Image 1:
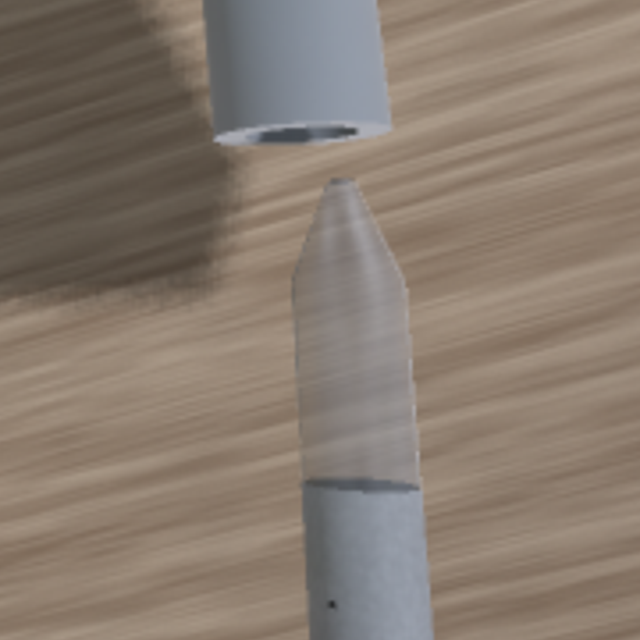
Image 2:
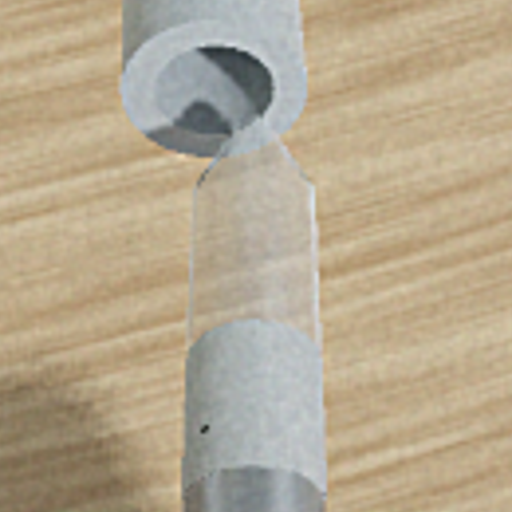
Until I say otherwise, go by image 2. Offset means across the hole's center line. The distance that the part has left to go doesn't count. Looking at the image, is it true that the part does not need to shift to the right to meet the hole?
Yes
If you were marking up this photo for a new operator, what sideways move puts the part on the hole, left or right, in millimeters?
Left, 3.2 mm
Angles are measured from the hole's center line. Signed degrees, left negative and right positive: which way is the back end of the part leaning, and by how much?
-3°
